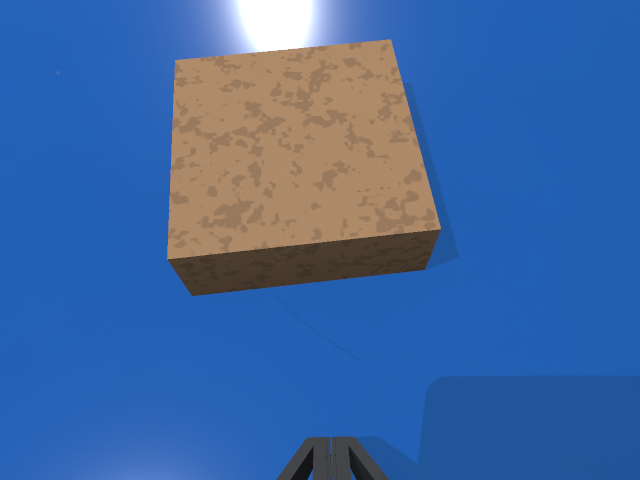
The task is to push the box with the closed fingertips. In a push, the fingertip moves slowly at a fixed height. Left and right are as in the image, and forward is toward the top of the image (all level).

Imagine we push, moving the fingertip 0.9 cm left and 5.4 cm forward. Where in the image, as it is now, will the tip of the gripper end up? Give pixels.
(295, 225)

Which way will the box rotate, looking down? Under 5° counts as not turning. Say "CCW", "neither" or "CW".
neither
